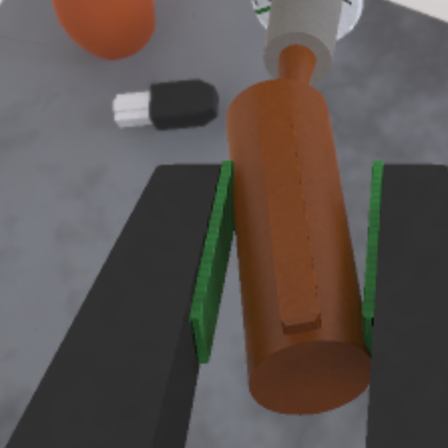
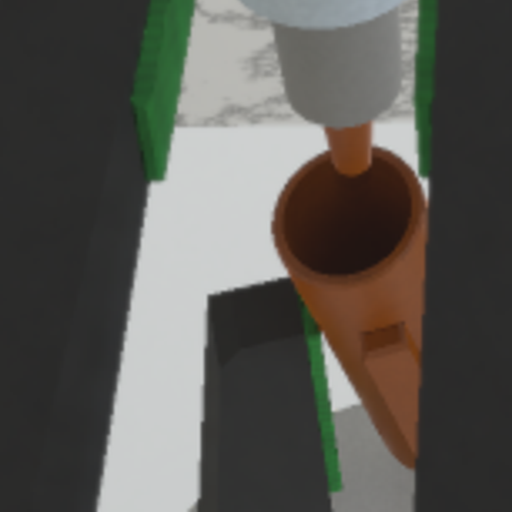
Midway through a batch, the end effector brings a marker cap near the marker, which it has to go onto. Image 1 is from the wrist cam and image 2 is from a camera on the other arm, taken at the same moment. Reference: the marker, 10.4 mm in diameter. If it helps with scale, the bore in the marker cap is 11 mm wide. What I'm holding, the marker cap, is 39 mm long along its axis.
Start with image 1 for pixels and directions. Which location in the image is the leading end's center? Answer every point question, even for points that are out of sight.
(277, 115)
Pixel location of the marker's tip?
(290, 103)
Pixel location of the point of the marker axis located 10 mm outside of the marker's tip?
(282, 152)
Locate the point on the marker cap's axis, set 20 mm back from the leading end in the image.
(293, 235)
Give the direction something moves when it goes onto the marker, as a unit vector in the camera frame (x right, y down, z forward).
[0.01, -0.56, 0.83]
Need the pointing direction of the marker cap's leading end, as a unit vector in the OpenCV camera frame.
[-0.18, -0.64, 0.75]
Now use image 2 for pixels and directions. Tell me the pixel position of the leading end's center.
(346, 213)
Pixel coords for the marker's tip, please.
(352, 159)
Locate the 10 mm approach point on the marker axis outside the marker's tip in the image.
(361, 235)
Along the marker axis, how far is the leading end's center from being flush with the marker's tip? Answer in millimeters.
4.6 mm
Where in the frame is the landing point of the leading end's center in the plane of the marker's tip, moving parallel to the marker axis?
(342, 178)
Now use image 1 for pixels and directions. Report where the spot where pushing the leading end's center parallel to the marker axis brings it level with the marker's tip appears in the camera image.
(281, 93)
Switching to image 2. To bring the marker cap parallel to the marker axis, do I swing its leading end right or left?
right
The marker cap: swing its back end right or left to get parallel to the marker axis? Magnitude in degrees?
10 degrees left
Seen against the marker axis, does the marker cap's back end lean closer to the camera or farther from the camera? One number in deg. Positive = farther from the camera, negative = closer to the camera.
8
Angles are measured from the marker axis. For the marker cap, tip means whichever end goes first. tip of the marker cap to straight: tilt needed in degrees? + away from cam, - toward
+8°
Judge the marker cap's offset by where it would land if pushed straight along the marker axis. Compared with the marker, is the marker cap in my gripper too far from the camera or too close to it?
It's too close to the camera.
